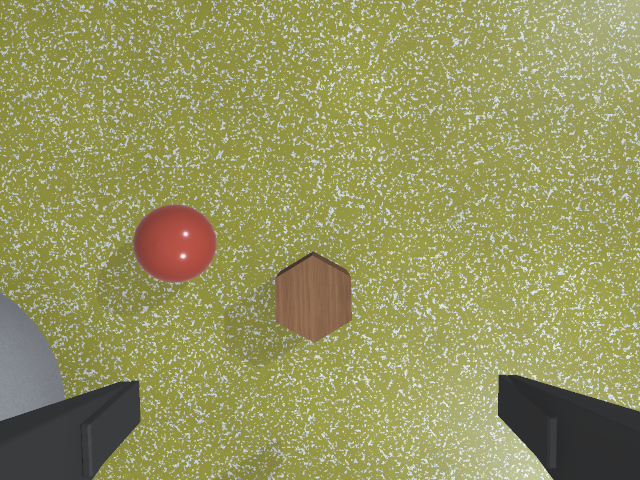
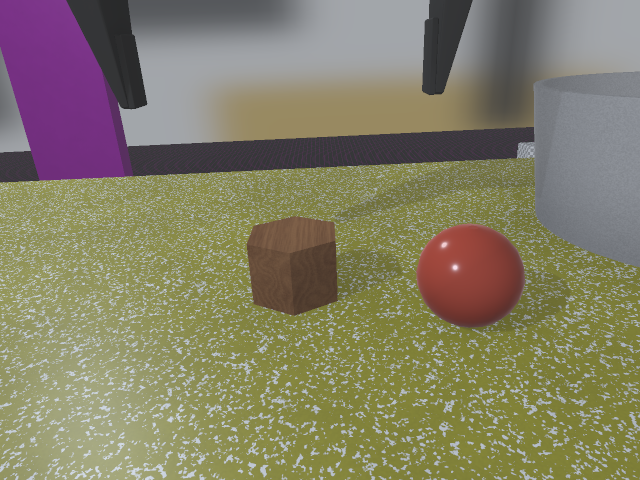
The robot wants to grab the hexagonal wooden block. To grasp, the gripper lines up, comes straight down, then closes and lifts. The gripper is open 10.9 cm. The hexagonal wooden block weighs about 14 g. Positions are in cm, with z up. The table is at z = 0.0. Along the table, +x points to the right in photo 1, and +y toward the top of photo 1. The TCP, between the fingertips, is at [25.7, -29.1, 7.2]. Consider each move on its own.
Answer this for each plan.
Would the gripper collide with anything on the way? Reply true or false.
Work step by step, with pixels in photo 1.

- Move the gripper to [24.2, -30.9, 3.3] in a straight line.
Path of the gripper's tip: [319, 397] to [281, 400]
Height above the table: 7.2 cm to 3.3 cm
Nothing is in the way.
Answer: false

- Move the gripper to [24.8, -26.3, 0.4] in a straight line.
Path of the gripper's tip: [319, 397] to [299, 276]
Height above the table: 7.2 cm to 0.4 cm
After 5.8 cm, a finger hits the ball at [173, 282].
Answer: true
